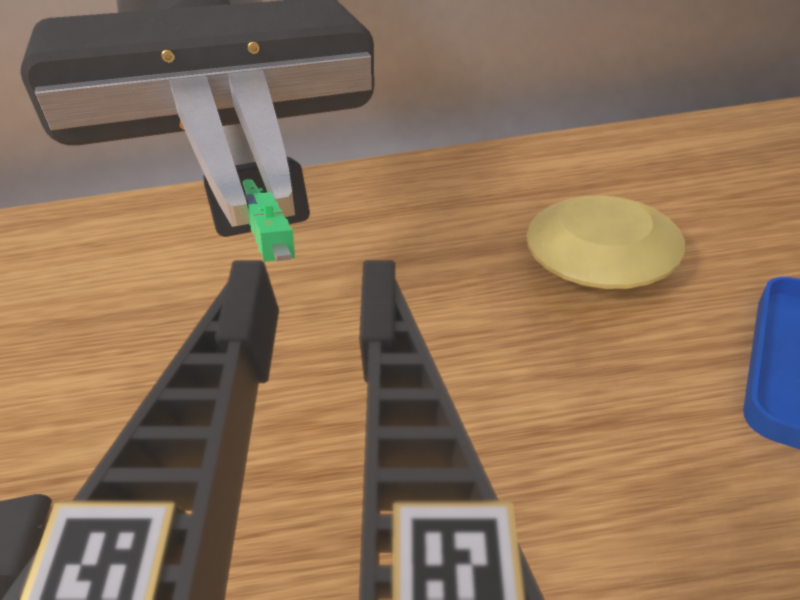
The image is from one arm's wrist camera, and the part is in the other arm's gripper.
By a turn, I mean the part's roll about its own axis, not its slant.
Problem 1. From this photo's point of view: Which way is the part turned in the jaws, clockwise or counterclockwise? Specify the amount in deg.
5° clockwise
